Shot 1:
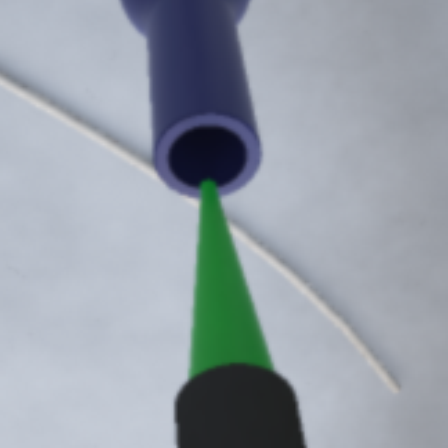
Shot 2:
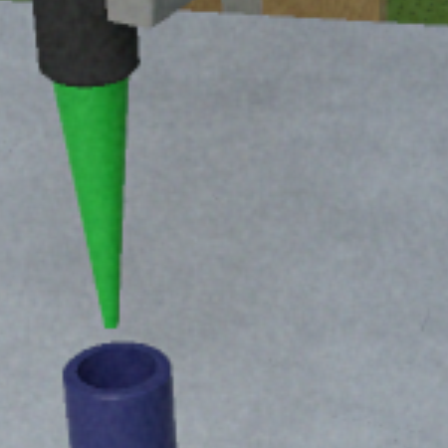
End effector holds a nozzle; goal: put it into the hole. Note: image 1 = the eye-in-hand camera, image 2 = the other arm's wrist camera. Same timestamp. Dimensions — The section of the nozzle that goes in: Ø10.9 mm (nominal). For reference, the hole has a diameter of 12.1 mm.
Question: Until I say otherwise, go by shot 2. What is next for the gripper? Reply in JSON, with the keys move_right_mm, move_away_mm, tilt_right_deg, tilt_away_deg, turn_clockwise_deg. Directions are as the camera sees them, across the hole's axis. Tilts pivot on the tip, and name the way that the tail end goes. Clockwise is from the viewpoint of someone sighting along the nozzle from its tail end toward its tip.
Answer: {"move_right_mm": 0.3, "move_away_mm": -0.2, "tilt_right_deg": 0, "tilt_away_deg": 0, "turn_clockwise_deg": 0}
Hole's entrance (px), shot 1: (207, 157)
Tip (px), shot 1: (208, 186)
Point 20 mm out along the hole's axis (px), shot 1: (218, 241)
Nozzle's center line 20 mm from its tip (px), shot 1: (219, 277)
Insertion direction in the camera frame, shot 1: [0.03, -0.57, 0.82]
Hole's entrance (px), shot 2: (117, 368)
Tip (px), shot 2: (111, 325)
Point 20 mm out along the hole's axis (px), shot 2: (107, 251)
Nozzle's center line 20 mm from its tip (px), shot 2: (101, 205)
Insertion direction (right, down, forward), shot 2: [-0.01, 0.87, 0.49]
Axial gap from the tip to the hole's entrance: 7 mm
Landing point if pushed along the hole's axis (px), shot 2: (114, 367)
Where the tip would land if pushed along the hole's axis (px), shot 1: (204, 157)
